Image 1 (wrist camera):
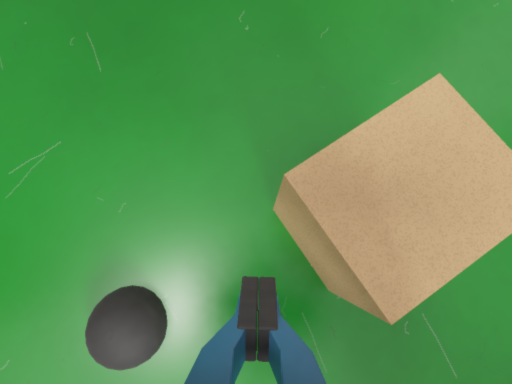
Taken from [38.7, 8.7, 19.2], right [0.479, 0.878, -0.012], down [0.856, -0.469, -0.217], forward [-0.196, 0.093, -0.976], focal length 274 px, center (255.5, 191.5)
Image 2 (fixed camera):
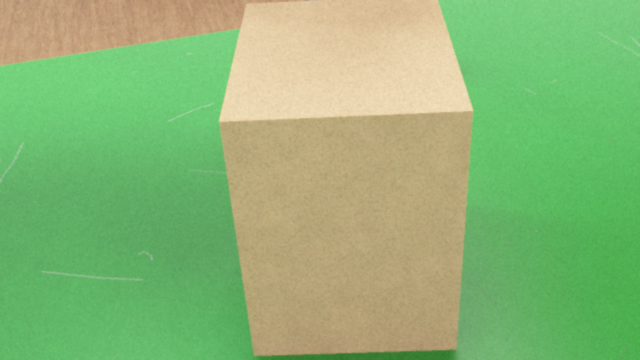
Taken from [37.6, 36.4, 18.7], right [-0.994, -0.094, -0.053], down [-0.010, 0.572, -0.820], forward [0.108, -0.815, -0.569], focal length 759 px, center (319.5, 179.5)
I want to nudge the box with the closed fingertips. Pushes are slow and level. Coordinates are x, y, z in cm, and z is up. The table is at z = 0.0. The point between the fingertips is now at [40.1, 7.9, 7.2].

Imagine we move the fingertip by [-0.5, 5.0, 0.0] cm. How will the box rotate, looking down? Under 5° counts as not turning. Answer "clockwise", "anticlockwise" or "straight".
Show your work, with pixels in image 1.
The push goes from [258, 291] to [353, 224].
In image 1, it goes mostly right.
The center of mass is at [372, 205]. Projected to the push's height, it's at [396, 195].
The push's line passes through the center of mass.
Pushing right, through the center of mass, slides it with almost no turn.
Answer: straight

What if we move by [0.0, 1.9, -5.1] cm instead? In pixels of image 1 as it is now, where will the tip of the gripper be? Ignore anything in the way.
[286, 264]

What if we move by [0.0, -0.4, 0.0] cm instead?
[249, 297]

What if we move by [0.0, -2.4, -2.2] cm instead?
[215, 310]

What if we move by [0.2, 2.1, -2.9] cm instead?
[294, 268]
